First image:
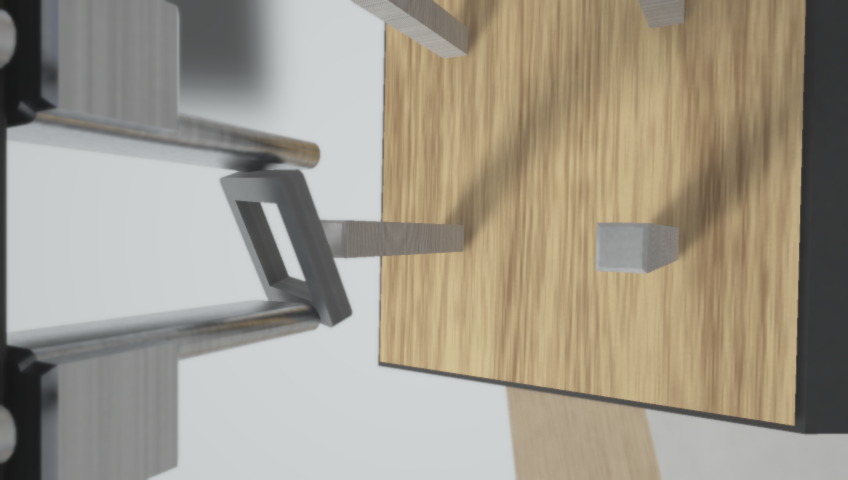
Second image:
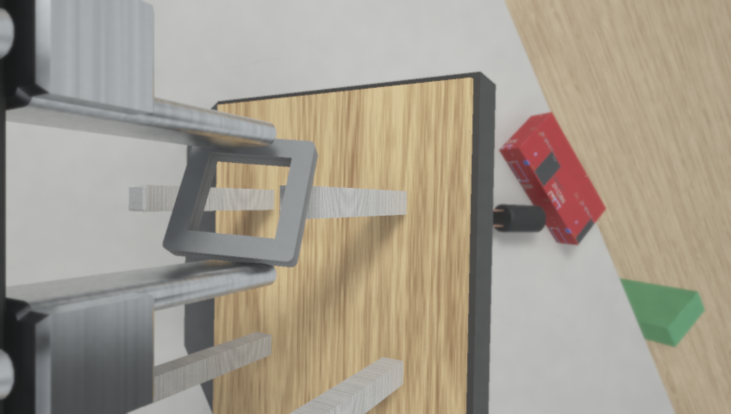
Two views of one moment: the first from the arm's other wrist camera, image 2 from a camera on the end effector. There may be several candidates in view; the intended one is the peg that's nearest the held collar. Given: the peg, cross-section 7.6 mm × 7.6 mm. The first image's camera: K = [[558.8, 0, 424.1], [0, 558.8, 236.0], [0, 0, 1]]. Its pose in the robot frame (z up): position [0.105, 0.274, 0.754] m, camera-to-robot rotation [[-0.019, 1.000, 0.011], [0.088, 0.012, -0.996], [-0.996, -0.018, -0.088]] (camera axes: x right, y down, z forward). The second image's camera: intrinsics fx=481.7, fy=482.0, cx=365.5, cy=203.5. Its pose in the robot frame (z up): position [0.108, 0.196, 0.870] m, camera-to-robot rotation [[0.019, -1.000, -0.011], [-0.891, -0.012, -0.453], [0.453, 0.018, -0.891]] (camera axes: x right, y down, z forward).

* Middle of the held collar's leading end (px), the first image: (293, 238)
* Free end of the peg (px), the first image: (329, 238)
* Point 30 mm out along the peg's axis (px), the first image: (204, 239)
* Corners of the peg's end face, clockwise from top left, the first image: (317, 222), (341, 223), (341, 254), (316, 253)
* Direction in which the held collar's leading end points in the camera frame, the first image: [0.73, -0.41, 0.55]
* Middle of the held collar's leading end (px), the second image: (247, 201)
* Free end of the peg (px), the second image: (290, 202)
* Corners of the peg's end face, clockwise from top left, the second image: (280, 188), (301, 188), (301, 216), (279, 215)
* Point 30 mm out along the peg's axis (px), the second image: (183, 201)
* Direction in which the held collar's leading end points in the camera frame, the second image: [0.08, 0.41, 0.91]
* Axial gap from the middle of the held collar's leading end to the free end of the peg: 12.2 mm
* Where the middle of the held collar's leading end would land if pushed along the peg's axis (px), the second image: (284, 202)
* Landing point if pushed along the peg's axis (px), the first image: (336, 238)

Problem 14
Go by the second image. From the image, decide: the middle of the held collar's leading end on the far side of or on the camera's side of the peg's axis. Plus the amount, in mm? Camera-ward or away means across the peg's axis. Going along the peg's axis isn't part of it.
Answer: 1.8 mm to the far side

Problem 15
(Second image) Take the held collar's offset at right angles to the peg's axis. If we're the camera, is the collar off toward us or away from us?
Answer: away from us

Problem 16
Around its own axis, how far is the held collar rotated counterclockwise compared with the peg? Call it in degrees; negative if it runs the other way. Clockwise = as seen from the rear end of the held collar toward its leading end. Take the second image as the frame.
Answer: +1

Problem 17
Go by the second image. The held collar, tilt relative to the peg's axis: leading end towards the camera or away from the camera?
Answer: Away

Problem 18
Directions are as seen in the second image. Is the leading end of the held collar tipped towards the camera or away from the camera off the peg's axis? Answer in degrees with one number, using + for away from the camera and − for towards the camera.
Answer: +24

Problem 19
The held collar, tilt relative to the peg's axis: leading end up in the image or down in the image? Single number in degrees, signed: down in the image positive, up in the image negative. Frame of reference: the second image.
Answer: +24

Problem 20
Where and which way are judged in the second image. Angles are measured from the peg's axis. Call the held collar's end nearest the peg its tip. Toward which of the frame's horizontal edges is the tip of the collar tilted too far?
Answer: Toward the bottom edge
